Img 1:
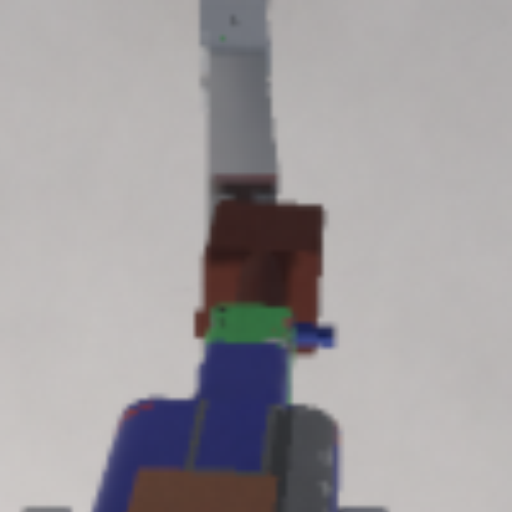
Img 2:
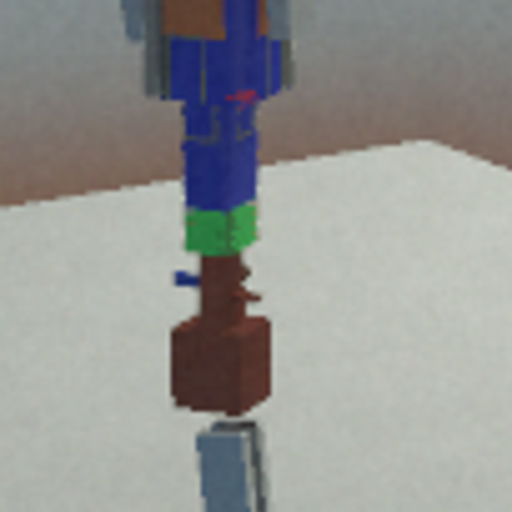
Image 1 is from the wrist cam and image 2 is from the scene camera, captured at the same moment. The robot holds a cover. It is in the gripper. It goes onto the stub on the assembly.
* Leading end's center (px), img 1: (268, 252)
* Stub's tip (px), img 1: (243, 210)
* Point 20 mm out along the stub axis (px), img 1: (247, 280)
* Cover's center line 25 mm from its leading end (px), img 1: (253, 347)
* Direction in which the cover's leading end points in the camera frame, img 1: [0.10, -0.54, 0.83]
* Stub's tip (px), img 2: (229, 425)
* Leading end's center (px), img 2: (222, 402)
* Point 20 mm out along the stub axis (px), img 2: (217, 313)
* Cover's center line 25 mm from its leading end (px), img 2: (221, 263)
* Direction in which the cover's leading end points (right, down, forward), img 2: [-0.04, 0.96, 0.28]
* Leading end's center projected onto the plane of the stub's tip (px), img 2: (224, 417)
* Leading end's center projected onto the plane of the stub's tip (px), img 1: (267, 242)
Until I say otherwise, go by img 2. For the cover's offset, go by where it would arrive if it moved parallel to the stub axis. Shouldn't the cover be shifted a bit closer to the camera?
Yes
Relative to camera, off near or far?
Far
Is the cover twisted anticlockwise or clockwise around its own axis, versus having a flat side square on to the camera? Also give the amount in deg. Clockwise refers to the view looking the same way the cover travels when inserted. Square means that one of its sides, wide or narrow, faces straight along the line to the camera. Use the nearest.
Can't tell exactly from this view: somewhere between 31° clockwise and 0°. I'd look again from closer, or from another side.
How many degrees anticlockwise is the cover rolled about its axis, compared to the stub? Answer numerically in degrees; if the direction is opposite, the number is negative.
-1
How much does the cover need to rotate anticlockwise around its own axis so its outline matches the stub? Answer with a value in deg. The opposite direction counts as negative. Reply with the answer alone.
1
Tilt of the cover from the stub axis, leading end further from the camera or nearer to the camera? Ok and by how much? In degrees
Further, 3°
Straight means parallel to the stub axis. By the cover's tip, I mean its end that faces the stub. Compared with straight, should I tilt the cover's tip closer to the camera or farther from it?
Closer to the camera.
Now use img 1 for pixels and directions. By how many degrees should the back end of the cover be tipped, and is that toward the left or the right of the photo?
6°, toward the right.
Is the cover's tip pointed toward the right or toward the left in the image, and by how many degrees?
Toward the right, 6°
